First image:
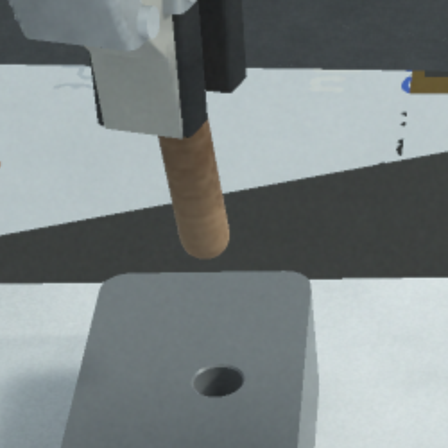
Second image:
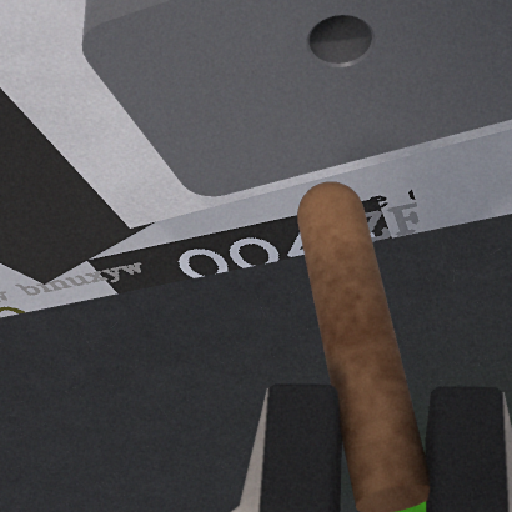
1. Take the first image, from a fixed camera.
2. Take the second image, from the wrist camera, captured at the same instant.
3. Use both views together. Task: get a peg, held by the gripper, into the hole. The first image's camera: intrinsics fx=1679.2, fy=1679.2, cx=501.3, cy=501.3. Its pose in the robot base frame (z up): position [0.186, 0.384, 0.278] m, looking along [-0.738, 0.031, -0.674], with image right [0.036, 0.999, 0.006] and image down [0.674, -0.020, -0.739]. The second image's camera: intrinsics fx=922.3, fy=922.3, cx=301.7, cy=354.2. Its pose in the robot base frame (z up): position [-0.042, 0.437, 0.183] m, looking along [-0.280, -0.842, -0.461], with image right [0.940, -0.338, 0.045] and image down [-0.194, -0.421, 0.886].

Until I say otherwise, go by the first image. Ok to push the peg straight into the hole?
Not yet. Swing the peg's rear end 3° to the right and 6° away from the viewer, pivoting on its tip. Move the peg 1.3 mm to the left and 3.6 mm toward the viewer. Then guide it straight in.
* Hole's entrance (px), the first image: (217, 380)
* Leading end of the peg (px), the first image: (208, 252)
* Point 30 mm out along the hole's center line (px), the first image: (199, 246)
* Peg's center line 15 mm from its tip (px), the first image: (194, 186)
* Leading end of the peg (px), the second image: (325, 189)
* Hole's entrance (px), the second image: (340, 42)
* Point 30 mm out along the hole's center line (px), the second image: (355, 209)
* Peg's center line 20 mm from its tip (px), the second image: (353, 317)
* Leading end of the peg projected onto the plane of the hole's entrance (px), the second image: (314, 46)
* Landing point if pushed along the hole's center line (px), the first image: (223, 368)
